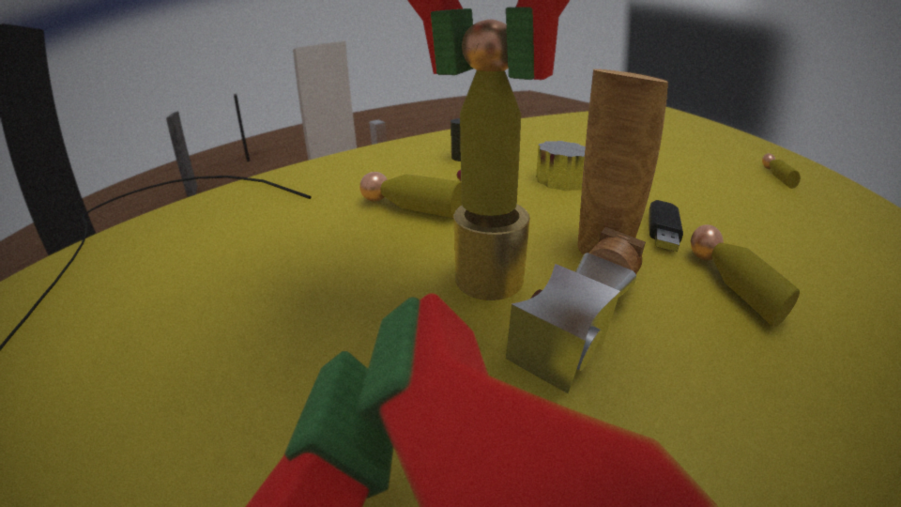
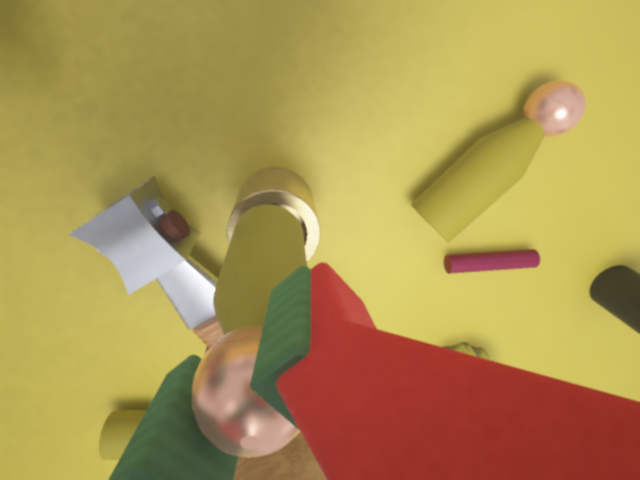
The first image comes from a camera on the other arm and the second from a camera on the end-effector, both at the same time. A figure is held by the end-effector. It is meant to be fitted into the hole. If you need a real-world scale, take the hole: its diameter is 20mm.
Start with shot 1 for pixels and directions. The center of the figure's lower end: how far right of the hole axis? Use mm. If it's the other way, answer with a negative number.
-1.1
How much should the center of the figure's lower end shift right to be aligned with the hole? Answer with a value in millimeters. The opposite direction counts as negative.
1.1
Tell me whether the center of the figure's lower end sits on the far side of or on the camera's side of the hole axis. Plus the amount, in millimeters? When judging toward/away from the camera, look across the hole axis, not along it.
Camera's side, 1.8 mm
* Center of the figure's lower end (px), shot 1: [489, 204]
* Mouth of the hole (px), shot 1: [491, 214]
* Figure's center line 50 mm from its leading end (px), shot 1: [490, 58]
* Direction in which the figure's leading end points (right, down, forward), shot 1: [0.03, 0.84, 0.54]
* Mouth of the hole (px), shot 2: [274, 235]
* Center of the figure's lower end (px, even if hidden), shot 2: [268, 236]
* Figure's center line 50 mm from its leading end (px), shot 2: [257, 368]
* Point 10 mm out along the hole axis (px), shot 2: [273, 250]
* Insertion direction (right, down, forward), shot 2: [-0.09, -0.42, 0.91]
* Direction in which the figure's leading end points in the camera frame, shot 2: [-0.09, -0.42, 0.91]
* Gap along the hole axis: 4.9 mm
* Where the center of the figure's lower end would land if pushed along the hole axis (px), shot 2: [269, 229]
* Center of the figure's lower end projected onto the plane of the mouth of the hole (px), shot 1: [488, 216]
